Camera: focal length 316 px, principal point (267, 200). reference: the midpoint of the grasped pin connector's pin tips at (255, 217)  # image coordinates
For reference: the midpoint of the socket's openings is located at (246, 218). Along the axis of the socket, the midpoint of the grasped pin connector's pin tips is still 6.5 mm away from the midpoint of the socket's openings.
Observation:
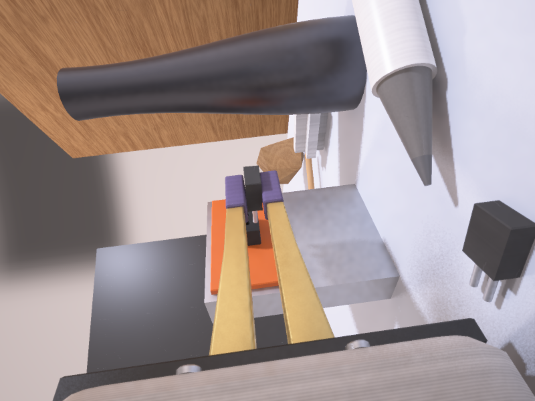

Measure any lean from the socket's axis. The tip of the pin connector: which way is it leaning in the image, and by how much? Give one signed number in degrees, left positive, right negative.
2.2°
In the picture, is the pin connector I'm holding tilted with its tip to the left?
Yes
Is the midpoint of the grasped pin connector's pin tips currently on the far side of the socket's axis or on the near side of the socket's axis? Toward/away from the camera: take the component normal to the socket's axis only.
near side
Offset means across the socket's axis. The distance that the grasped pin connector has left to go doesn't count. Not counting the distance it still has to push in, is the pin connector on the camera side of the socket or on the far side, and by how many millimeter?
On the camera side, 6.0 mm.
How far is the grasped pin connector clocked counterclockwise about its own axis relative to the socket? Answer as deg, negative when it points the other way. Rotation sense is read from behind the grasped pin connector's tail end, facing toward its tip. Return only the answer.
0.0
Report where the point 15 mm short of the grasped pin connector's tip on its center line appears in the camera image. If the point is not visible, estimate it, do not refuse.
(253, 190)
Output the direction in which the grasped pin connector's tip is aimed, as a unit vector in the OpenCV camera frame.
[0.02, 0.73, 0.69]
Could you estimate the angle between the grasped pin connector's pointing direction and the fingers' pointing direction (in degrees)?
90.0°
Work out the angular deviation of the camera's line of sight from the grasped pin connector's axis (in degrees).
43.6°
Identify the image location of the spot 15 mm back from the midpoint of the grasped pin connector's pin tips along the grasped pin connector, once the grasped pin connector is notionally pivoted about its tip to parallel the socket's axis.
(251, 191)
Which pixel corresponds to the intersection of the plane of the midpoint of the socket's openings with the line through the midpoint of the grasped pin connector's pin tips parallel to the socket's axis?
(256, 227)
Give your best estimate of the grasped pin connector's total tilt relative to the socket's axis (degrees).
2.2°
